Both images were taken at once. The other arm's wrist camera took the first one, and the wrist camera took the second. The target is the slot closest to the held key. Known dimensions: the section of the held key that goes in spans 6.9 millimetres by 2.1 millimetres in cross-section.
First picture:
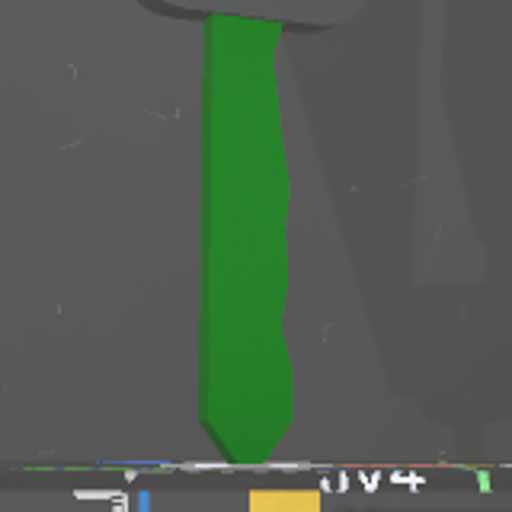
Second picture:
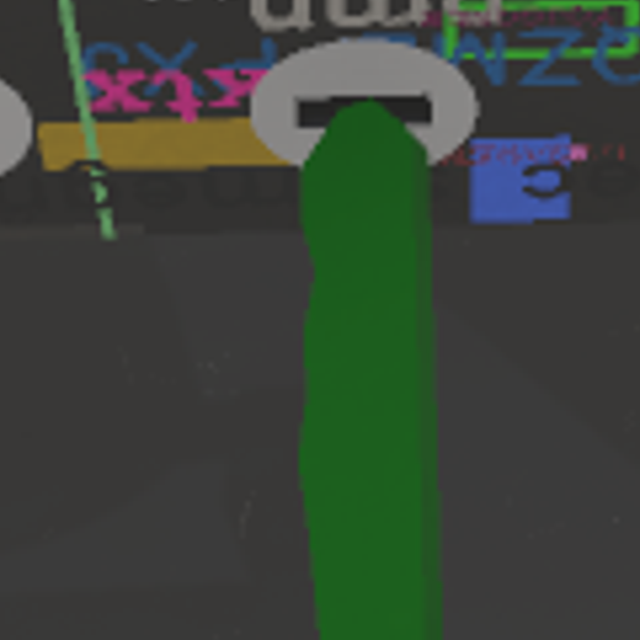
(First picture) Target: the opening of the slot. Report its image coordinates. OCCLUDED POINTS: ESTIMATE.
(246, 465)

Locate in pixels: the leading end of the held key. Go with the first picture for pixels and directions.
(245, 463)

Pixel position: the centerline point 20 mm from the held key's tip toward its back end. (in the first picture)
(246, 192)

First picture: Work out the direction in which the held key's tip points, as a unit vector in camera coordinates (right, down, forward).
[0.00, 0.95, -0.31]

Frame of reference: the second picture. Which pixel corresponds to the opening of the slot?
(363, 110)

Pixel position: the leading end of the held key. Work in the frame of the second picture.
(364, 114)

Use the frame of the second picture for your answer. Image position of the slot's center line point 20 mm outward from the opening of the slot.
(364, 442)

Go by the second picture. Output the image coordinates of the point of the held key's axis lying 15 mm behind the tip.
(365, 355)

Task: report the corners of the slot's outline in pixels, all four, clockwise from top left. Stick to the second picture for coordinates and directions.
(294, 97), (430, 93), (431, 124), (297, 128)

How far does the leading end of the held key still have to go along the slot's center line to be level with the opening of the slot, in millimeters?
0 mm

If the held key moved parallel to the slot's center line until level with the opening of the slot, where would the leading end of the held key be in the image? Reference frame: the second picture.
(364, 111)

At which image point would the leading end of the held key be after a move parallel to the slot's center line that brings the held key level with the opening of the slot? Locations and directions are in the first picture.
(245, 465)

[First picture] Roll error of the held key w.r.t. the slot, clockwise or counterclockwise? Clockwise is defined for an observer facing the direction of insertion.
Counterclockwise

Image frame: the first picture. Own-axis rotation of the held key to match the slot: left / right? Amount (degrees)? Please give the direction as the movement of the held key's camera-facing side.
25° left

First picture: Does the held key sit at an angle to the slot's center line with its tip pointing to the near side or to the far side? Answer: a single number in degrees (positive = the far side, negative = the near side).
0

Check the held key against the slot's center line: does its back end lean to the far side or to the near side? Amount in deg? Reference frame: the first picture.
0°
